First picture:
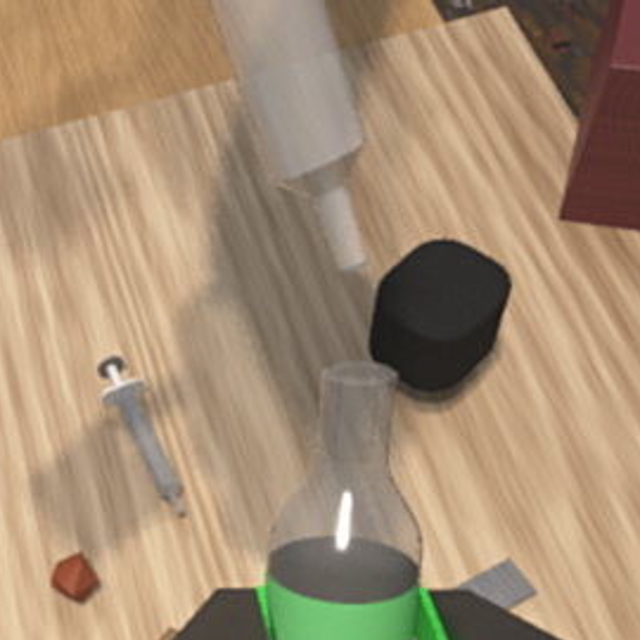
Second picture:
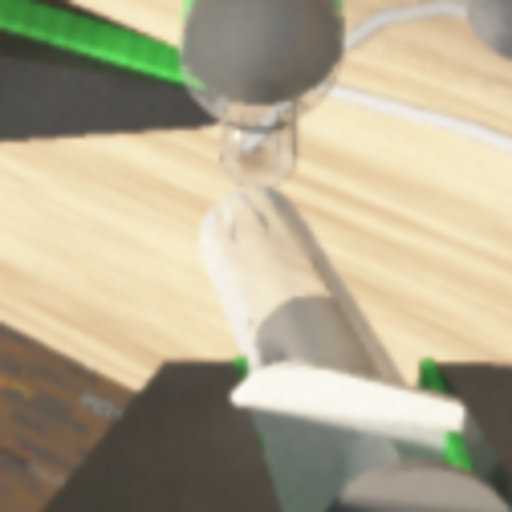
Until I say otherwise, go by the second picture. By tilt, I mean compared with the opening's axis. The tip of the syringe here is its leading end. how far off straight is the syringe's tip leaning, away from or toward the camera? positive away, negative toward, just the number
+21°
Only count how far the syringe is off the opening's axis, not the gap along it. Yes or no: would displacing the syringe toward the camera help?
No
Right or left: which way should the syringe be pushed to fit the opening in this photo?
It should be pushed to the right.
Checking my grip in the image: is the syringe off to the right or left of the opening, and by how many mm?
Left, 2.1 mm
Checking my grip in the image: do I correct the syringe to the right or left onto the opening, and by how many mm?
Right, 2.1 mm
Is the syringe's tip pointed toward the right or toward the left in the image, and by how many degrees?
Toward the left, 8°
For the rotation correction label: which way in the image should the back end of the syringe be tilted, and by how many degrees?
Left, 8°
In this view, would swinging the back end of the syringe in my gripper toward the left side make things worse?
No
